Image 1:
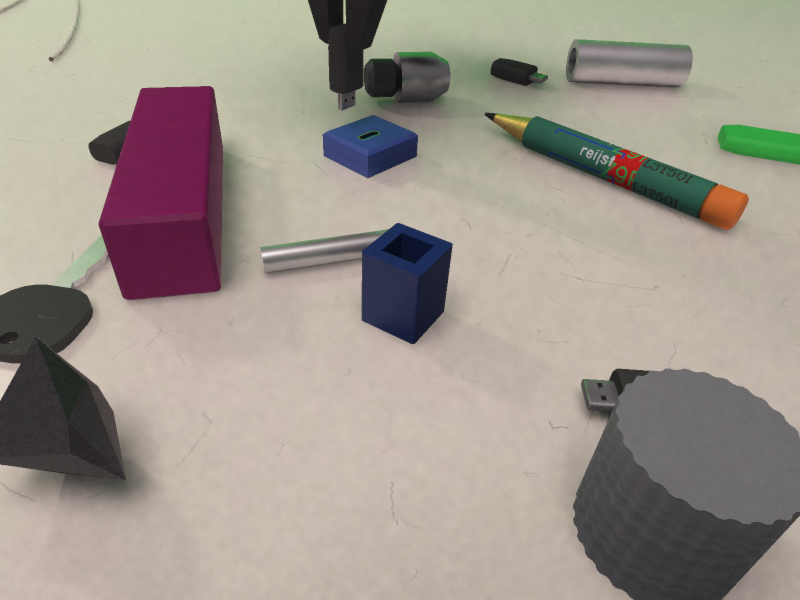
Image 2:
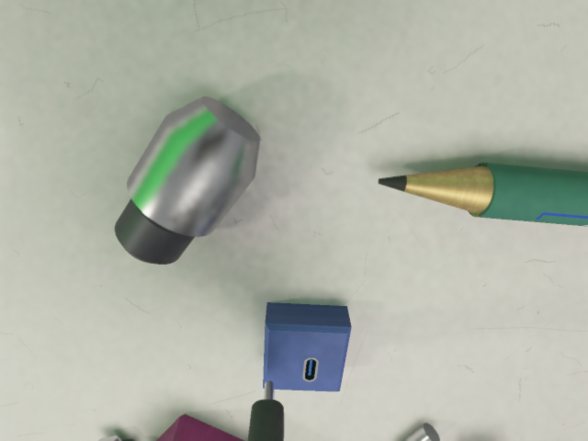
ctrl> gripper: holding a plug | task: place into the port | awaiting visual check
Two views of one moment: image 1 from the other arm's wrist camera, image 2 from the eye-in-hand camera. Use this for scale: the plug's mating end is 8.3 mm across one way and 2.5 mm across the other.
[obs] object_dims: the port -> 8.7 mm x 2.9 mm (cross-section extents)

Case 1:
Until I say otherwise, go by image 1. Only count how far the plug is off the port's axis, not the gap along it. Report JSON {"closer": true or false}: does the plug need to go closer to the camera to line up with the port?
{"closer": true}

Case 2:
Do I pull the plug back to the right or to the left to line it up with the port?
right

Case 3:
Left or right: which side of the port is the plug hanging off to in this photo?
left

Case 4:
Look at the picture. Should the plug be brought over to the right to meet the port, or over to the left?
right

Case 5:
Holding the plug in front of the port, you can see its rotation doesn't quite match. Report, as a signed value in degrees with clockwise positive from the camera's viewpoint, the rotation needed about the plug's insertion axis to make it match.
+4 degrees
